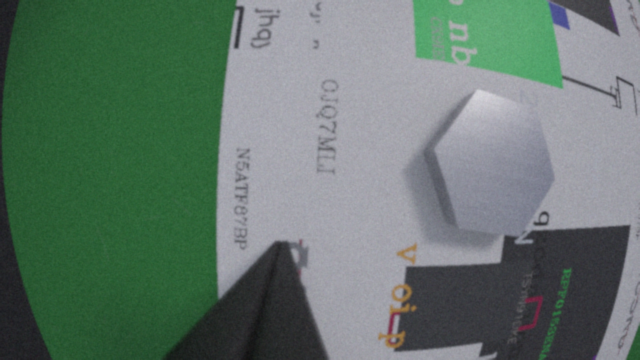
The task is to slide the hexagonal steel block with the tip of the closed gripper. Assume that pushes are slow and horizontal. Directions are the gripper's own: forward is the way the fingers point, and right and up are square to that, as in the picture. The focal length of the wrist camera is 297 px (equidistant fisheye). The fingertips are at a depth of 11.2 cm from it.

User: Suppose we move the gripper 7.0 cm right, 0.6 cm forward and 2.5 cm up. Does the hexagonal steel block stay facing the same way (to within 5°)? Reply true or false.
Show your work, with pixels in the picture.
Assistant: The push goes from [282, 247] to [458, 180].
In the picture, it goes mostly right.
The center of mass is at [494, 165].
The push's line passes through the center of mass.
Pushing right, through the center of mass, slides it with almost no turn.
Answer: true
